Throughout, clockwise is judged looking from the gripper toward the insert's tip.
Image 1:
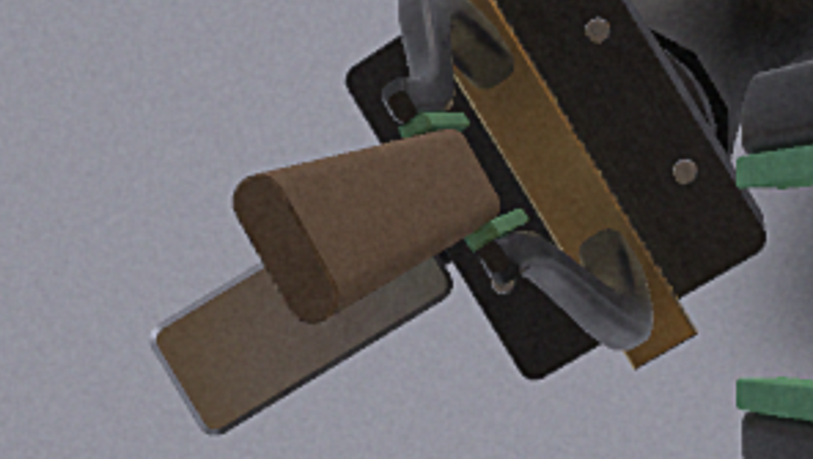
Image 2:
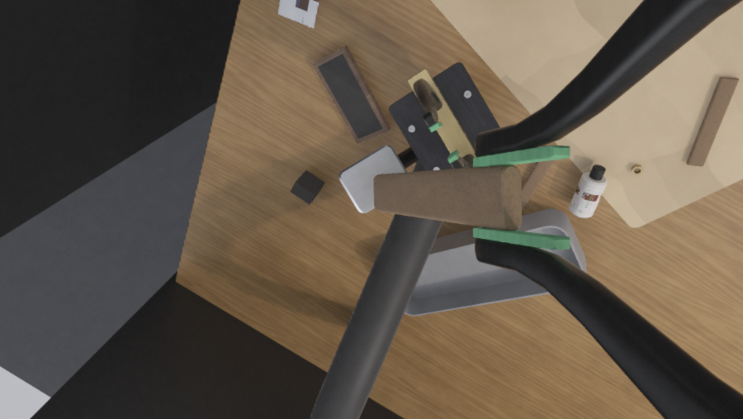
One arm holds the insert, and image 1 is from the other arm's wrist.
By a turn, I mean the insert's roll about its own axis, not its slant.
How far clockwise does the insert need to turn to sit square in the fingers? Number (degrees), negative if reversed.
+2
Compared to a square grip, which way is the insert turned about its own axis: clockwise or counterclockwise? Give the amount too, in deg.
2° counterclockwise
